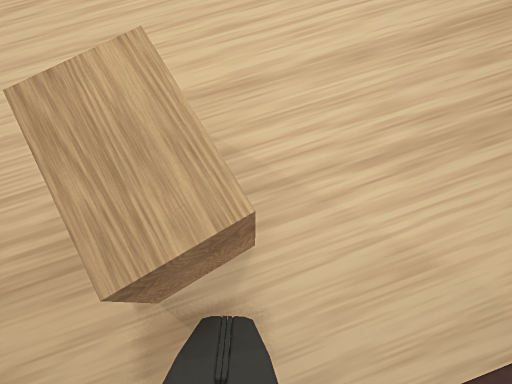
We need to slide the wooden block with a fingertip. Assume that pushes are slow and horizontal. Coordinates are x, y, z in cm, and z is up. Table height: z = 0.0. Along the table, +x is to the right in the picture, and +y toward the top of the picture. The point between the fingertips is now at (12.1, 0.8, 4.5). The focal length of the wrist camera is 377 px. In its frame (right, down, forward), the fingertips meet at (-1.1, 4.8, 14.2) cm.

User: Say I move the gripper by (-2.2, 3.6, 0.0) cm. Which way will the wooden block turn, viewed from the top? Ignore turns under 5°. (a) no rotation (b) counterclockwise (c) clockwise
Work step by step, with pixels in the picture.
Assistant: The push goes from (227, 320) to (174, 225).
In the picture, it goes mostly up.
The center of mass is at (150, 181). Projected to the push's height, it's at (145, 174).
The push's line passes through the center of mass.
Pushing up, through the center of mass, slides it with almost no turn.
Answer: a
